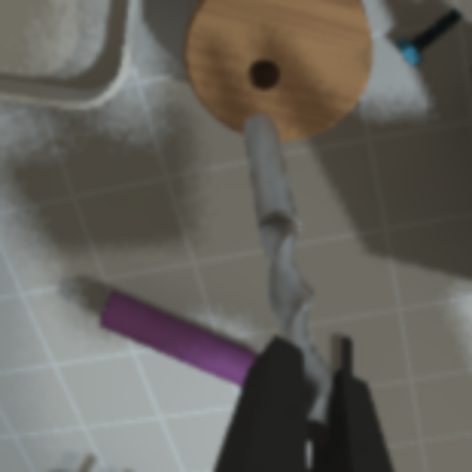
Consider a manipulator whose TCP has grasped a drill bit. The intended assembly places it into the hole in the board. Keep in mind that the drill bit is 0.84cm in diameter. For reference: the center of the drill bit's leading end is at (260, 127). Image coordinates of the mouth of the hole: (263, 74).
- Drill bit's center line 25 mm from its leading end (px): (269, 179)
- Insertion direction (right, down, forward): [0.00, -0.53, 0.85]
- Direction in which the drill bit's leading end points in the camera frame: [-0.14, -0.61, 0.78]
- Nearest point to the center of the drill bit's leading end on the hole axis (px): (255, 126)
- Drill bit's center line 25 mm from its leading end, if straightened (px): (254, 170)
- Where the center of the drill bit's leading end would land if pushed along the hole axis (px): (268, 75)

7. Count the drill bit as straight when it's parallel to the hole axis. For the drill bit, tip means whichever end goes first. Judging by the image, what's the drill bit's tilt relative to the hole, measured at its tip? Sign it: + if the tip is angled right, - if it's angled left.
-9°

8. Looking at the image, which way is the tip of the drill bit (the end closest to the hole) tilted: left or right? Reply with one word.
left

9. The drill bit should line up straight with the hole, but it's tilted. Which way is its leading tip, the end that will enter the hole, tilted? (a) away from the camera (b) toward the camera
b
